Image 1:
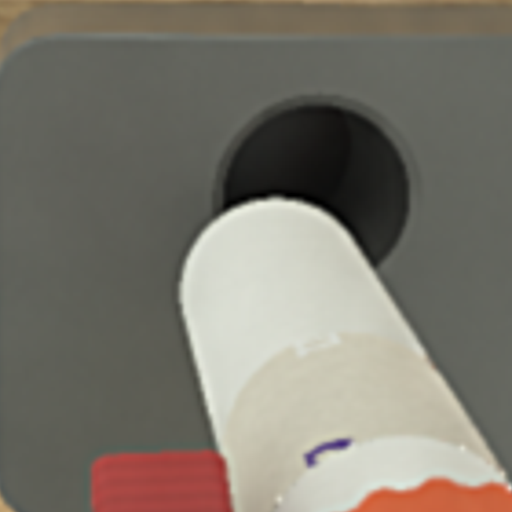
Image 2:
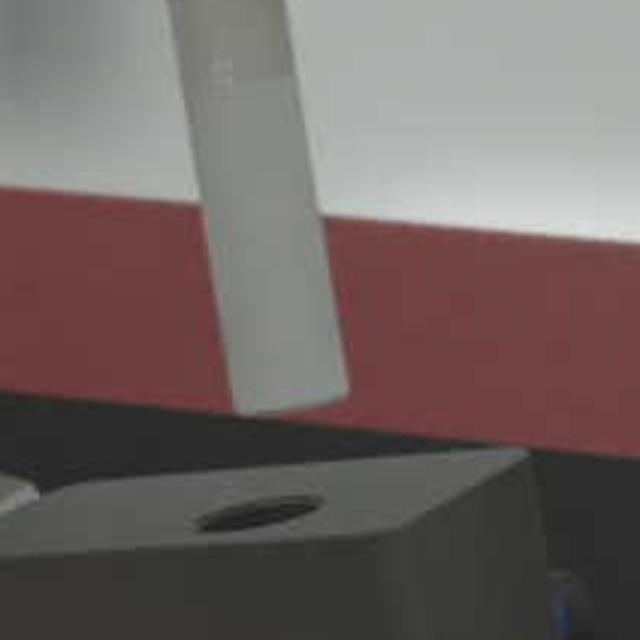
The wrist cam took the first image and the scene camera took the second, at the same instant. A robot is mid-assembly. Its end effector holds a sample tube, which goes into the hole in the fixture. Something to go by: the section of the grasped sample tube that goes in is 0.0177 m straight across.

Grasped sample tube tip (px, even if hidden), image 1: (273, 288)
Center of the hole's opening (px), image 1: (318, 200)
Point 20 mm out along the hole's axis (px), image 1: (344, 231)
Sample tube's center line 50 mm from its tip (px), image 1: (344, 450)
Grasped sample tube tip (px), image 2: (292, 407)
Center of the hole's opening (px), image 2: (256, 513)
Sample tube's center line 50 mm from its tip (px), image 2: (239, 82)
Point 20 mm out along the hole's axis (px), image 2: (232, 386)
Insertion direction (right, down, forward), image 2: [0.18, 0.97, 0.13]
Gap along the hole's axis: 14.8 mm
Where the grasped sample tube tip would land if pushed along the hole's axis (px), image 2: (310, 500)
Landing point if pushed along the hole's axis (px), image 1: (257, 261)
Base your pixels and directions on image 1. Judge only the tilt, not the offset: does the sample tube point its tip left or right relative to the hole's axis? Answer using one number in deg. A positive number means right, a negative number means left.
0
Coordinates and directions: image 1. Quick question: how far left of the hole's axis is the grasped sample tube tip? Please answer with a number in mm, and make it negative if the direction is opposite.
6.1
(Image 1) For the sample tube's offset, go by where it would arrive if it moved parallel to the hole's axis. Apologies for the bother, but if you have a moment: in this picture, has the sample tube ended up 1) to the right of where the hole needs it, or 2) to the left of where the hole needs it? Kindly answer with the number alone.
2
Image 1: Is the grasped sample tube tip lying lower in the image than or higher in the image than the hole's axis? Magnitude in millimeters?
Lower, 6.3 mm
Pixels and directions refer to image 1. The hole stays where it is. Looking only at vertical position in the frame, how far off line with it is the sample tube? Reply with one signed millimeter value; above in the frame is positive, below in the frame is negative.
-6.3 mm
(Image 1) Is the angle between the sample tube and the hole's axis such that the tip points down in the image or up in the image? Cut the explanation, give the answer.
Up
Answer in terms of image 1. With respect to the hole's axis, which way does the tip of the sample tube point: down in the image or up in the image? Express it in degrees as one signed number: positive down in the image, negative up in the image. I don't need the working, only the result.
-3
